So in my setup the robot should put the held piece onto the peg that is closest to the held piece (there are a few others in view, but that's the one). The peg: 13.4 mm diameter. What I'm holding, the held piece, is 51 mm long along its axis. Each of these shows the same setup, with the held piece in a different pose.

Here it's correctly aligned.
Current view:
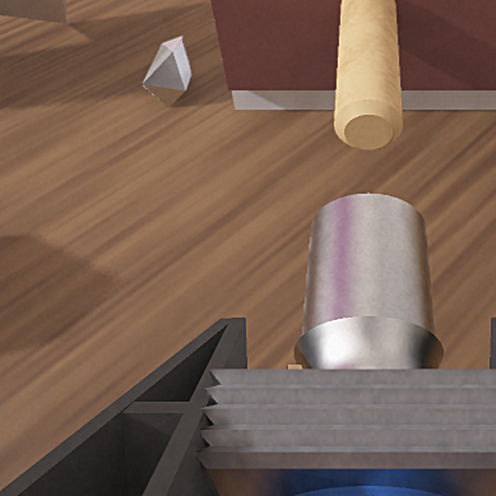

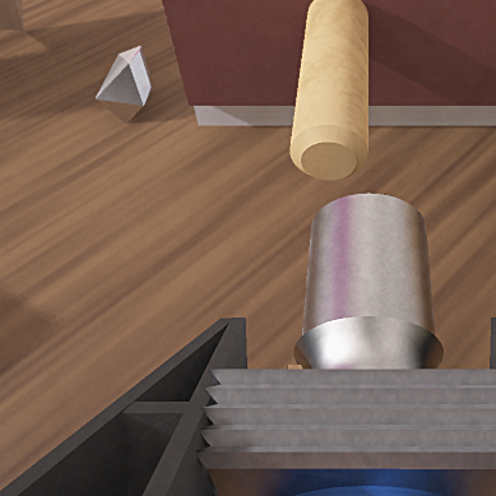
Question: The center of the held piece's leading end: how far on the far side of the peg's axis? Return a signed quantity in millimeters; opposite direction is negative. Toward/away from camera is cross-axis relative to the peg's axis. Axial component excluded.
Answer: +6.1
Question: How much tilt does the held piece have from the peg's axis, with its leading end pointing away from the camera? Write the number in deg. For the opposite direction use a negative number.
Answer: 0
